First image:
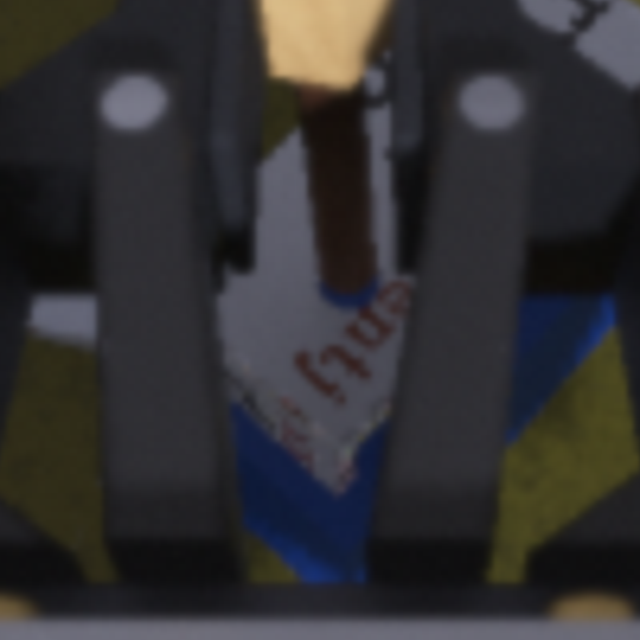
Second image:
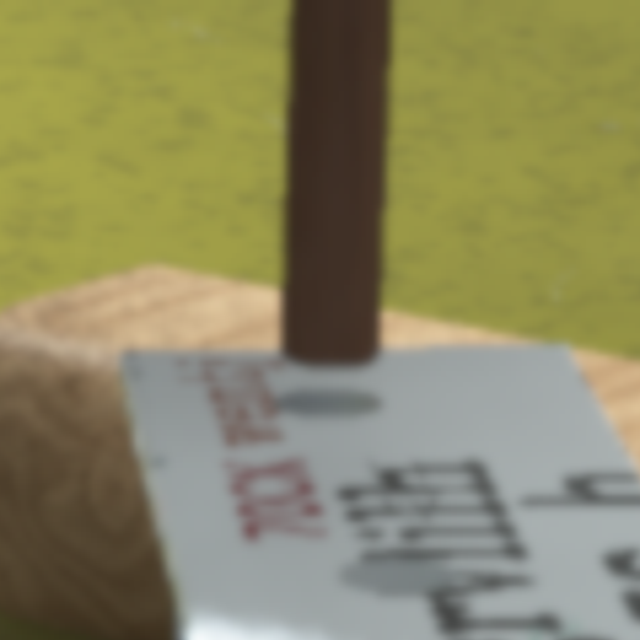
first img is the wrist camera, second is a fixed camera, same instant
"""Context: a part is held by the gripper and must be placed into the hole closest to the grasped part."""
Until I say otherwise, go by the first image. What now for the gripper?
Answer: It's lined up and straight, so slide it straight in.
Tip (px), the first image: (347, 268)
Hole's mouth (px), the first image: (349, 280)
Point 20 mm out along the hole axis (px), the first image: (346, 188)
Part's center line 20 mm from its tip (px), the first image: (338, 171)
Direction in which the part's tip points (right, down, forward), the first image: [0.02, 0.65, 0.76]
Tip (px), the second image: (329, 358)
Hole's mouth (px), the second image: (328, 403)
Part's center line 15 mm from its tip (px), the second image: (337, 123)
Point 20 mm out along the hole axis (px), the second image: (329, 90)
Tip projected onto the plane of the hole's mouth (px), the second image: (329, 402)
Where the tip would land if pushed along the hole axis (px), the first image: (347, 280)
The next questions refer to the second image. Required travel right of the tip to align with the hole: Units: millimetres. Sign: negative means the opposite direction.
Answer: 0
